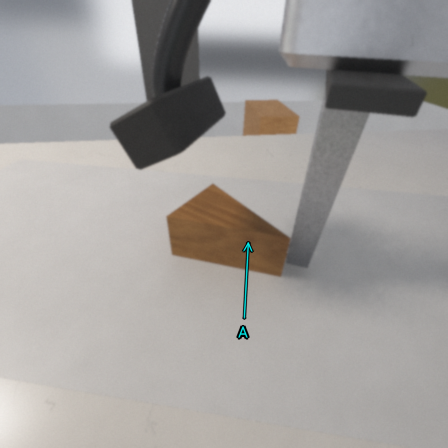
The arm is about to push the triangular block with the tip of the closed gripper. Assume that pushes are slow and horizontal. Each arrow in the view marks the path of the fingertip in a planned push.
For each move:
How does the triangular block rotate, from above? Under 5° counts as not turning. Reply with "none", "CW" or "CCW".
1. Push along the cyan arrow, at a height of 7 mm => CCW
